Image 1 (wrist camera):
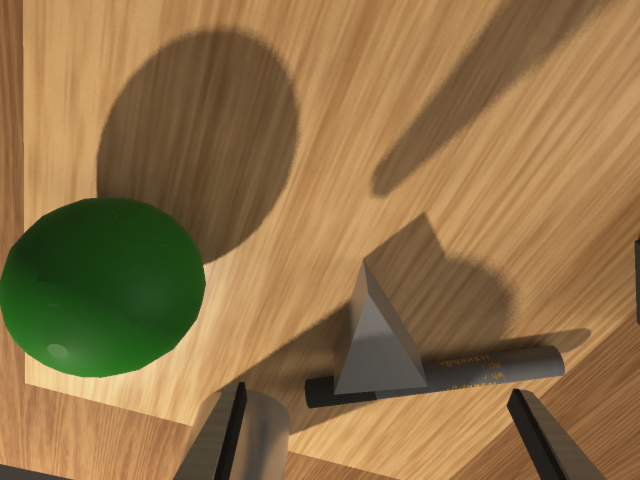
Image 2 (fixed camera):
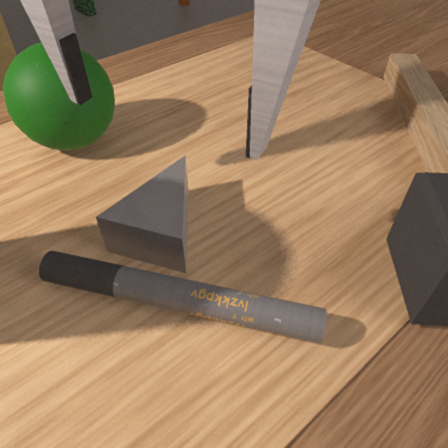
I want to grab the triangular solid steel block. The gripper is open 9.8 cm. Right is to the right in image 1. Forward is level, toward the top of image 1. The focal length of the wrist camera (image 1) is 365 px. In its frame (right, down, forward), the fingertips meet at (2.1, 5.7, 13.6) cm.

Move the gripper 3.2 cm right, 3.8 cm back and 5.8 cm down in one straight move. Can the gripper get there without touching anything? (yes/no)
no

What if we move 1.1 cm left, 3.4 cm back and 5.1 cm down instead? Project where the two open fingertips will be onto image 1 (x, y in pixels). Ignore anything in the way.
(250, 351) and (431, 355)

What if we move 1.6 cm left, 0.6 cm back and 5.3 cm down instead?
(237, 308) and (430, 312)
